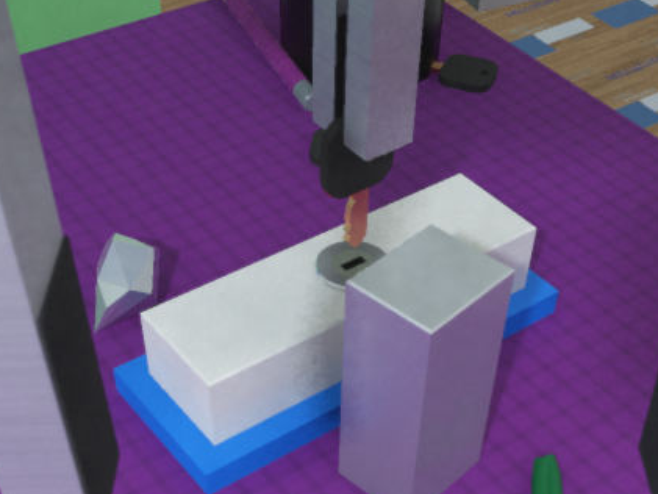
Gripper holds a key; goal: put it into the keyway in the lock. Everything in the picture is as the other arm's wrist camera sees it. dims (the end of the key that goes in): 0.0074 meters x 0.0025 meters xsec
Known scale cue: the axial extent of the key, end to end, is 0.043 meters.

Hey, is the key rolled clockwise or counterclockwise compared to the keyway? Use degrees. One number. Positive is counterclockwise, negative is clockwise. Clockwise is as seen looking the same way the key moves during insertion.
0
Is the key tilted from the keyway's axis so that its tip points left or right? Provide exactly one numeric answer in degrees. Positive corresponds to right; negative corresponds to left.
0
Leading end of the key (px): (353, 244)
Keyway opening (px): (353, 263)
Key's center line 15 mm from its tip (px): (355, 202)
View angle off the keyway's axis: 52°
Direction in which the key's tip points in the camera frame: [-0.03, 0.64, 0.77]
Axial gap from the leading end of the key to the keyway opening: 7.2 mm
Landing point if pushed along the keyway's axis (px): (353, 263)
